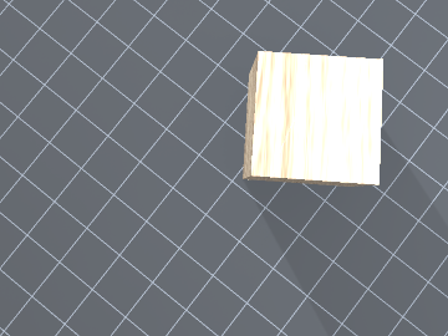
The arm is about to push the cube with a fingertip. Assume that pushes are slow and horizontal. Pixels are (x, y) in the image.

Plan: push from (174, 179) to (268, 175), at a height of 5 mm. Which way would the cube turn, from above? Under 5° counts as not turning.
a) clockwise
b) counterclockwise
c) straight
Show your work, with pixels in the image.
In the image, it goes mostly right.
The center of mass is at (307, 124). Projected to the push's height, it's at (300, 128).
The push's line passes below the center of mass.
Pushing right, below the center of mass, turns it counterclockwise.
Answer: b
